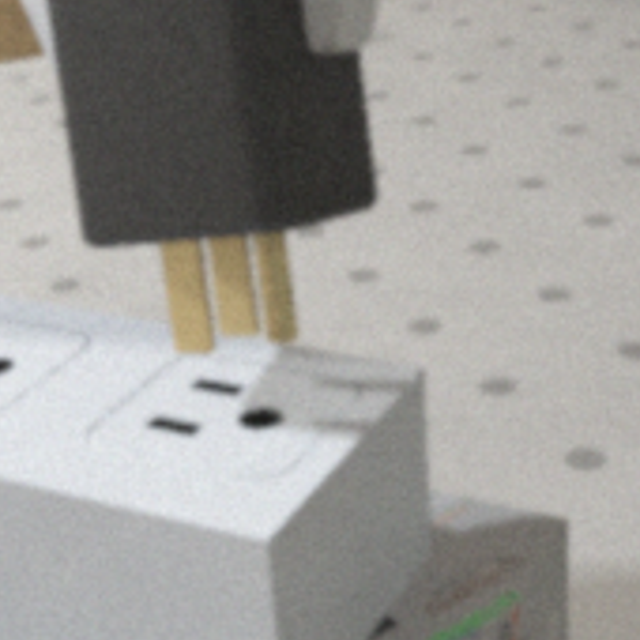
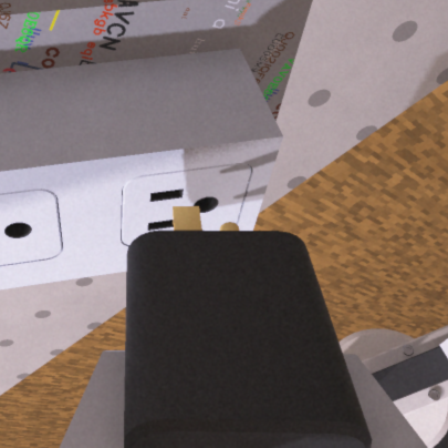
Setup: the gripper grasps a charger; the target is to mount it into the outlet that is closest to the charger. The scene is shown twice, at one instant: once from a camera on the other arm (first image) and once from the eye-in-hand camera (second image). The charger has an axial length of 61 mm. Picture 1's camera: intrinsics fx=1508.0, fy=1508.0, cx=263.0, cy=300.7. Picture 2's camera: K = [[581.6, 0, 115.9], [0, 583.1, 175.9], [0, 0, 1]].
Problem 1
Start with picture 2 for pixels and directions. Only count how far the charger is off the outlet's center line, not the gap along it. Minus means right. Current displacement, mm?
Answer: -3.5 mm
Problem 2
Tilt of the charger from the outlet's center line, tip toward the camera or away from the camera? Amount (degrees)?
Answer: 16 degrees away
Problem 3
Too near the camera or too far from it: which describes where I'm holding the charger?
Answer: Too near the camera.
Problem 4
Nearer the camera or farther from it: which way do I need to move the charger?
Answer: Farther from it.
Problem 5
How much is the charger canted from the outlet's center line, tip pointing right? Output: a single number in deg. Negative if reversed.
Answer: 7
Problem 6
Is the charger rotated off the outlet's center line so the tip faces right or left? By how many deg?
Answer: 7 degrees right
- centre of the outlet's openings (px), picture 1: [226, 411]
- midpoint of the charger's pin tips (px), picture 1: [248, 343]
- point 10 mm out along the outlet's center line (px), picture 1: [219, 351]
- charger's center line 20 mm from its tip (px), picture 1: [229, 207]
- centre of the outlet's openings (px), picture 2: [184, 207]
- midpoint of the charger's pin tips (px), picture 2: [204, 227]
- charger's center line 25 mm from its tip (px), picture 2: [216, 306]
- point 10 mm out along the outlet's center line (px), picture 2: [193, 239]
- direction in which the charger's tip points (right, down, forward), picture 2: [0.03, -0.60, 0.80]
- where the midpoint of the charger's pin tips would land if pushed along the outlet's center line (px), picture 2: [194, 196]
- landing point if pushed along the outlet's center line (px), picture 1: [254, 401]
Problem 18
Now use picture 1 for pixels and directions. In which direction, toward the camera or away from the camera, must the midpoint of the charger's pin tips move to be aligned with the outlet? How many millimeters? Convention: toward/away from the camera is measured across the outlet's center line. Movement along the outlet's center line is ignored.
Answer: 2.3 mm toward
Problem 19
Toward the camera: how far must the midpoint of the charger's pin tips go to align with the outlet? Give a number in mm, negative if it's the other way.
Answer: 2.3
